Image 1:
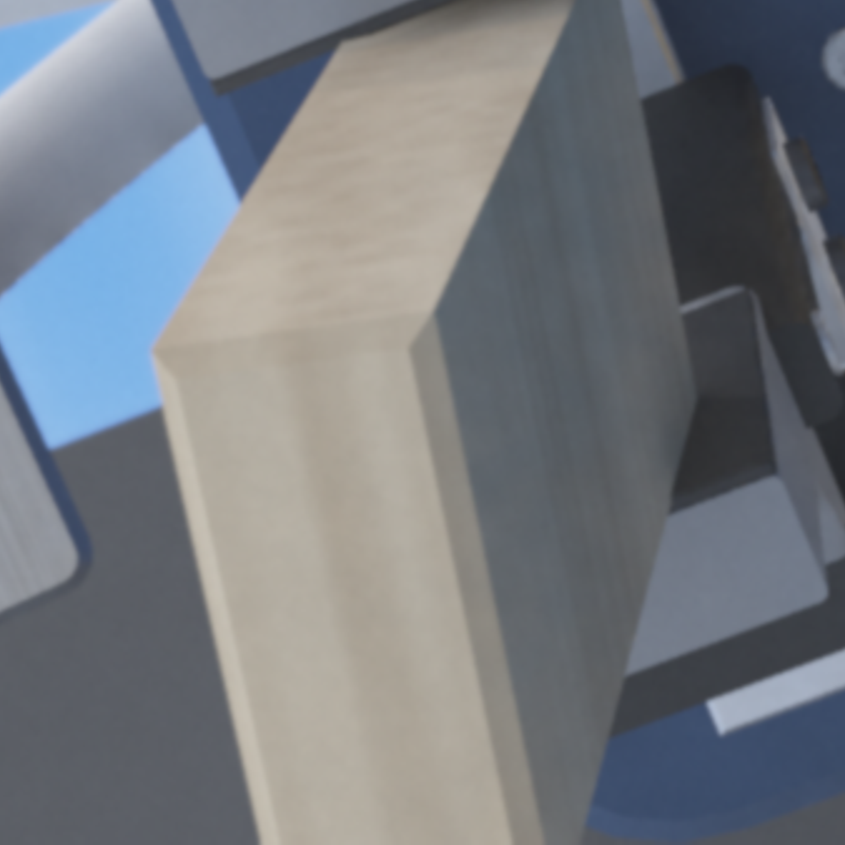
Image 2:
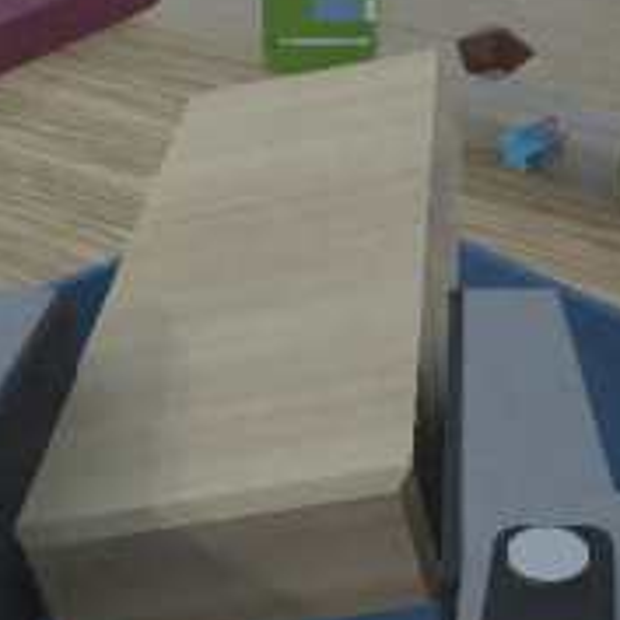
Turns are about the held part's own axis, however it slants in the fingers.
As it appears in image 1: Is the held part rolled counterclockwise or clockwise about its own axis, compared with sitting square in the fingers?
clockwise
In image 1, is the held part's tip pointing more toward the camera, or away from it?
toward
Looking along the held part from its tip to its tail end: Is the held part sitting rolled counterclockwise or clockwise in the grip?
clockwise
